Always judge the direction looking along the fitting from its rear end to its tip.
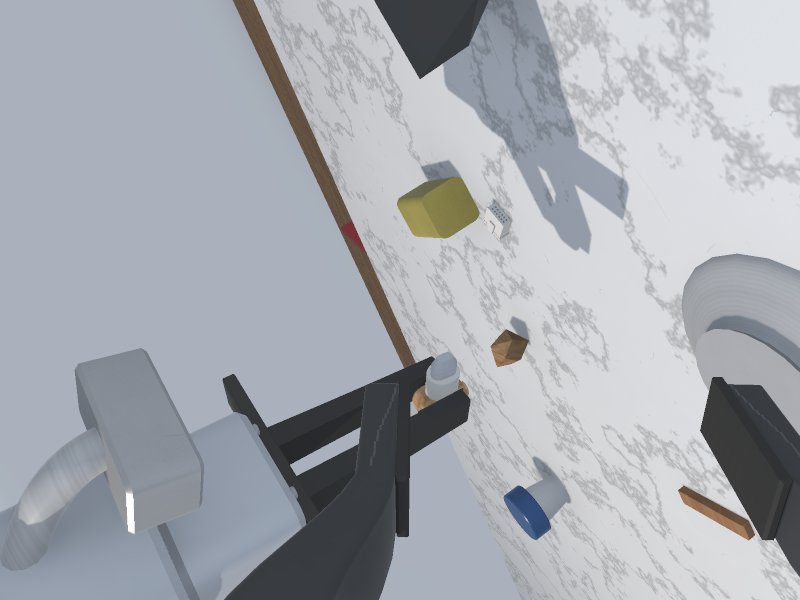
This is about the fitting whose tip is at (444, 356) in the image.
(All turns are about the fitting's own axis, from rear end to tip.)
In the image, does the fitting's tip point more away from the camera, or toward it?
toward
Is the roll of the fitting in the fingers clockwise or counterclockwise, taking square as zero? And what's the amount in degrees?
5° counterclockwise
